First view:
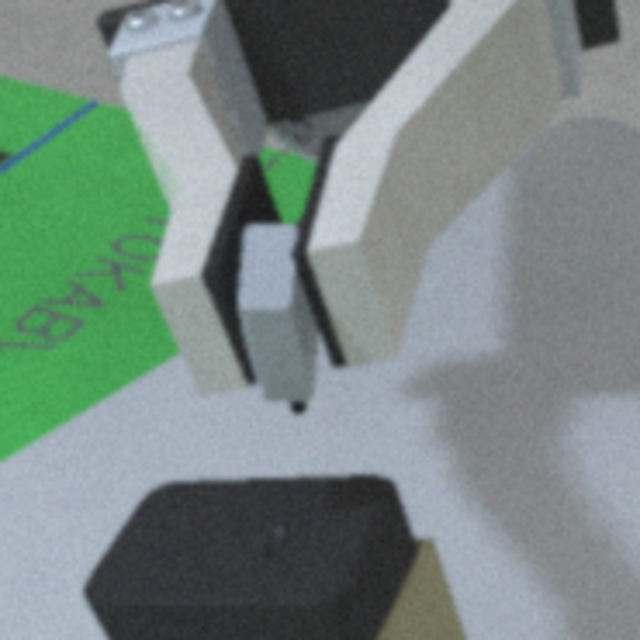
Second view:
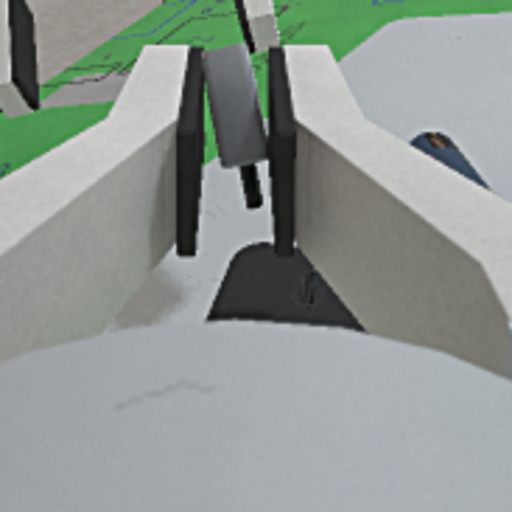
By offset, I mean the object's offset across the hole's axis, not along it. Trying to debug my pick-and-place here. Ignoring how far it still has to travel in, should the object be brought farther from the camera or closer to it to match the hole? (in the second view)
Farther
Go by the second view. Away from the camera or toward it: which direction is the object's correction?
Away from the camera.
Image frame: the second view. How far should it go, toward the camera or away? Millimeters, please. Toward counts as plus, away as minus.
-7.7 mm
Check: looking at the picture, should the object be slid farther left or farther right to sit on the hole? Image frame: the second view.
Farther right
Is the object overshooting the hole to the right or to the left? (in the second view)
left
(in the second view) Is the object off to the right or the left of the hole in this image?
The left
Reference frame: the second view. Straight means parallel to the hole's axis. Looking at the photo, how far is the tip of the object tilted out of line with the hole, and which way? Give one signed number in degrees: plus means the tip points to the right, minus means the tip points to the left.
12°
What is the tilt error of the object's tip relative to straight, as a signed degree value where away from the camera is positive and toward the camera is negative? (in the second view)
-20°
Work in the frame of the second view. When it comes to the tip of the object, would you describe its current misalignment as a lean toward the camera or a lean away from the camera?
Toward
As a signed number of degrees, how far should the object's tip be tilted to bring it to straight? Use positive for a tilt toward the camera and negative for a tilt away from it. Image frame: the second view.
-20°
